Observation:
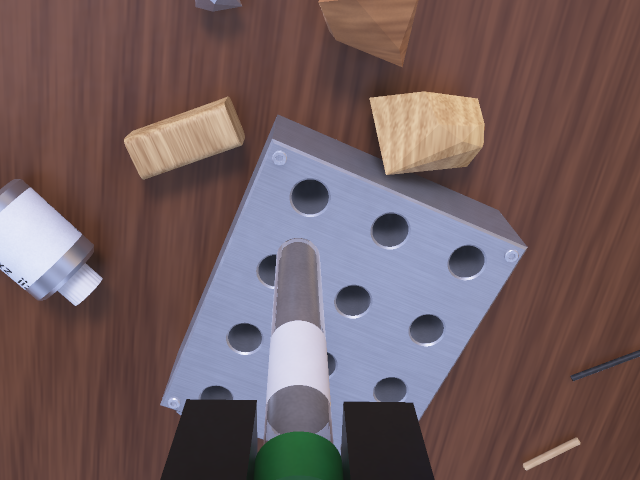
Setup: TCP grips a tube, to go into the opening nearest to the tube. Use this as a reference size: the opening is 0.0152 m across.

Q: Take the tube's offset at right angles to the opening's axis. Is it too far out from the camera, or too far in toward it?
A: Too far in toward the camera, 1.7 mm.
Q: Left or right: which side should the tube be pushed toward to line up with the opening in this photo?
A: right
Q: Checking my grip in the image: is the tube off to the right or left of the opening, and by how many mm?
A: Left, 3.9 mm
